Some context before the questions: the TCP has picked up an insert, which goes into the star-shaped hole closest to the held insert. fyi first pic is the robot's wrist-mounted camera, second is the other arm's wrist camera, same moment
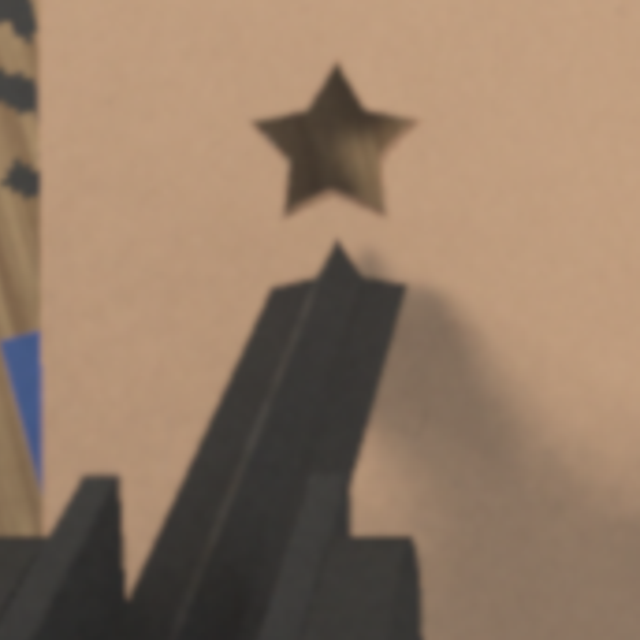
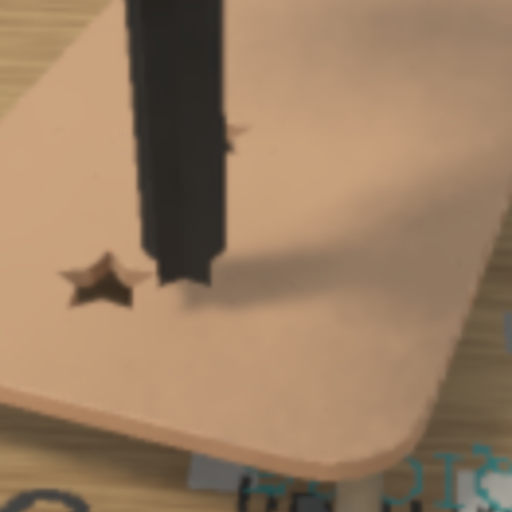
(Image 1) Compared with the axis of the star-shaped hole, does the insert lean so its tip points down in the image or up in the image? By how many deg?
Up, 5°
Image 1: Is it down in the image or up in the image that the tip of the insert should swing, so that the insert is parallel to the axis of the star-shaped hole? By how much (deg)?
Down, 5°
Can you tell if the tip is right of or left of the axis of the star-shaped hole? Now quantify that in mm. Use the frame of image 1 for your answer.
0 mm
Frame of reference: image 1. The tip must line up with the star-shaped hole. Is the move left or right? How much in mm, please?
0 mm
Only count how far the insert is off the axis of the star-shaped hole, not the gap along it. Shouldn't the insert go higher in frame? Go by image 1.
Yes
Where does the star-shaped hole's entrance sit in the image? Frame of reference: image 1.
(336, 149)
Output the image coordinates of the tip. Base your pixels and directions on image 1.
(340, 306)
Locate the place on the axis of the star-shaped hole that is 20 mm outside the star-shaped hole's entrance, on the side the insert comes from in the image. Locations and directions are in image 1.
(361, 202)
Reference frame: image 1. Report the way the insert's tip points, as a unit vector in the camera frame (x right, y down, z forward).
[0.00, -0.23, 0.97]
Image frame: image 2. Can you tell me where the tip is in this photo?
(184, 260)
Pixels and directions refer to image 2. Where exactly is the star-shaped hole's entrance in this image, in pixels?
(105, 280)
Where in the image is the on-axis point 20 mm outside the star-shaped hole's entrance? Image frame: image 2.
(94, 148)
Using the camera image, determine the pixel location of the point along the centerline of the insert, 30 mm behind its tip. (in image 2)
(177, 77)
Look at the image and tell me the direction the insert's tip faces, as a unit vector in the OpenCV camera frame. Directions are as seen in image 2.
[0.08, 0.67, 0.74]
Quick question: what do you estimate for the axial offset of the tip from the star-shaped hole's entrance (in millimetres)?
6 mm
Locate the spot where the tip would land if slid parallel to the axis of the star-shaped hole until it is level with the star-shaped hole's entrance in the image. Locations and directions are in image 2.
(185, 298)
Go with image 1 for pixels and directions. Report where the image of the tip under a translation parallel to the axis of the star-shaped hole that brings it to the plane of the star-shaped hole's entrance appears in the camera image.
(334, 287)
